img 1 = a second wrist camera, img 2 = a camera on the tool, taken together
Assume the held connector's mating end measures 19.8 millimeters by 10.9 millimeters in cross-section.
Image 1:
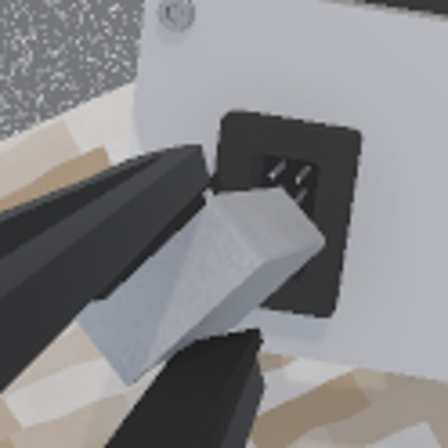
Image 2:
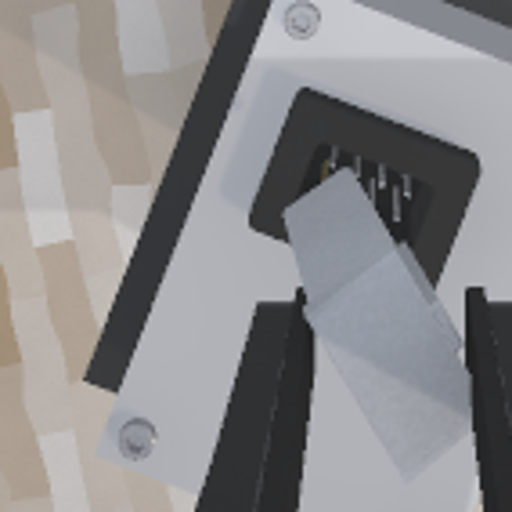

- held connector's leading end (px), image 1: (254,258)
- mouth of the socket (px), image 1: (277,217)
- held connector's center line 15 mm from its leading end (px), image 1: (213,271)
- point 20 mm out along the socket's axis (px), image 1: (249,254)
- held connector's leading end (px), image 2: (350,248)
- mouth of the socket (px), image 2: (364,197)
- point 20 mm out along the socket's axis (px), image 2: (363,270)
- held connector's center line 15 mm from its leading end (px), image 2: (373,301)
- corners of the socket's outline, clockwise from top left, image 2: (318,140), (437,187), (411,253), (292,207)
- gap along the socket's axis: 16 mm
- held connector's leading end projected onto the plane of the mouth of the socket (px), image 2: (353,193)
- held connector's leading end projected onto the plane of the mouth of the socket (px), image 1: (276,229)
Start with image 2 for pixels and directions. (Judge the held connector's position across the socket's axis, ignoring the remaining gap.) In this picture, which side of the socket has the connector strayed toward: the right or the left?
It has strayed toward the left.
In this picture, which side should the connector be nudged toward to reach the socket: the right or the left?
It should be nudged toward the right.
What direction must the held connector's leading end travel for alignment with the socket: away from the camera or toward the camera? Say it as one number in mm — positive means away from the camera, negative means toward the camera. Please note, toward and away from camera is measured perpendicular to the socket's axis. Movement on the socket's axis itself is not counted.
1
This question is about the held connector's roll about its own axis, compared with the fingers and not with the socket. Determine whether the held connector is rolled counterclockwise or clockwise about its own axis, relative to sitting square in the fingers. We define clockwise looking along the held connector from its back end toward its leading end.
counterclockwise
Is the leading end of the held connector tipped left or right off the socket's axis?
left
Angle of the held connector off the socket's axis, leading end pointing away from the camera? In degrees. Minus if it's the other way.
6
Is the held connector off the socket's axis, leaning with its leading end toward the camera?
no
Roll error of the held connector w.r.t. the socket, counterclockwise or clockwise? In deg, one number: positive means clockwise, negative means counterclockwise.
38
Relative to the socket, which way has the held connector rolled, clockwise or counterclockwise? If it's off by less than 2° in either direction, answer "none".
clockwise
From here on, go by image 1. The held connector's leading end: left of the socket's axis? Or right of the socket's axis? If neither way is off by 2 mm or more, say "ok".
ok
